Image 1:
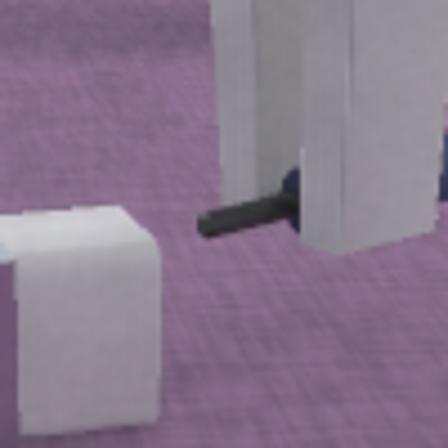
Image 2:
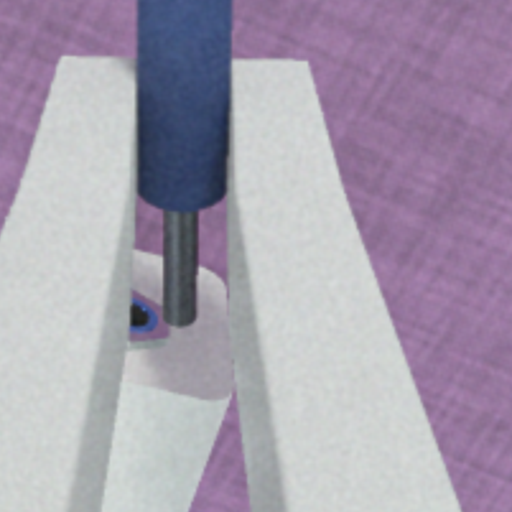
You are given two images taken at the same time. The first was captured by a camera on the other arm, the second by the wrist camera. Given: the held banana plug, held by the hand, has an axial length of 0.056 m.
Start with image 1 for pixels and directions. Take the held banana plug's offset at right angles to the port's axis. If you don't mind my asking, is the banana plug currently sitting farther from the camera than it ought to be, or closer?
closer
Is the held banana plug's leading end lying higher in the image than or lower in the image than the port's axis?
higher
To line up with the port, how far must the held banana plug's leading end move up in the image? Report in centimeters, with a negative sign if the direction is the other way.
-0.87
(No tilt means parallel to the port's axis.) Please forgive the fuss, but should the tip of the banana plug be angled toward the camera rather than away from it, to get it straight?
No
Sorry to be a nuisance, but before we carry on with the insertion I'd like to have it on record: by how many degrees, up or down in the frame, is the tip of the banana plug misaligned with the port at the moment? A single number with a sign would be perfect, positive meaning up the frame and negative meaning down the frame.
-7.2°
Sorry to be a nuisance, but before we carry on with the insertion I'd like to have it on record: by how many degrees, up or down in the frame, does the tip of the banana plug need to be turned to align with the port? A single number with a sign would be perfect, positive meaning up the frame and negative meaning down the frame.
+7.2°
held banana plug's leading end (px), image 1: (202, 226)
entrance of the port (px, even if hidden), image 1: (140, 293)
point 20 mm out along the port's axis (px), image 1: (269, 280)
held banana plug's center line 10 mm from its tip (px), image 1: (258, 212)
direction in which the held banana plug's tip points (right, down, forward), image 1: [-0.85, 0.28, -0.45]
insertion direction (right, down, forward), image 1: [-0.96, 0.13, -0.24]
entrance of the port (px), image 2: (130, 314)
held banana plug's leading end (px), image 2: (179, 320)
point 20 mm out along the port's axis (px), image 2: (178, 176)
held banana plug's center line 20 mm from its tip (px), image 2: (182, 170)
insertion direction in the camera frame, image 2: [-0.29, 0.90, 0.33]
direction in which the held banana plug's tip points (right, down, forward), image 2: [-0.01, 0.92, 0.38]
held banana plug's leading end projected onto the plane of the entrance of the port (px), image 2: (159, 375)
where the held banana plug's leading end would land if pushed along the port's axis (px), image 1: (149, 231)
